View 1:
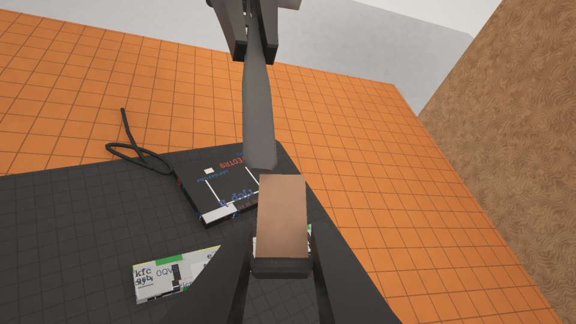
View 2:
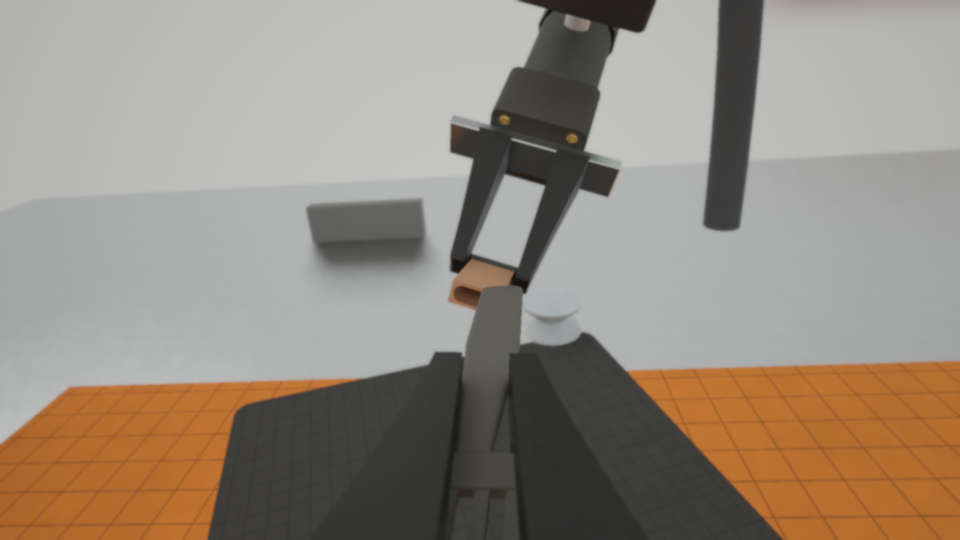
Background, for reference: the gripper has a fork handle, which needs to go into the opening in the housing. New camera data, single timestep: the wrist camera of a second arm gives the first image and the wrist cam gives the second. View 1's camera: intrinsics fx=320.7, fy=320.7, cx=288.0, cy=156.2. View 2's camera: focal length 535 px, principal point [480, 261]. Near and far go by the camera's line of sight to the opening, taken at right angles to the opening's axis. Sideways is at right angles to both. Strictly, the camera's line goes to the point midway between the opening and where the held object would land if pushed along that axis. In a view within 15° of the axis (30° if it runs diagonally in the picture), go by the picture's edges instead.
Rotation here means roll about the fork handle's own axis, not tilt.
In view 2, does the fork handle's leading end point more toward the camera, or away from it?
Away
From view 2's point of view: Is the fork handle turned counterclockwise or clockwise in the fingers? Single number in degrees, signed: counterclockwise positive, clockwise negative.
4
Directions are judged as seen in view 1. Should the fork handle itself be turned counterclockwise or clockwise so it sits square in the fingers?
Counterclockwise
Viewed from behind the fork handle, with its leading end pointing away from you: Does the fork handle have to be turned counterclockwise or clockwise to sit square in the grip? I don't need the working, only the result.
Clockwise
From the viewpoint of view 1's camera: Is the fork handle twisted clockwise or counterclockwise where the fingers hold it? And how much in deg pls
4° clockwise
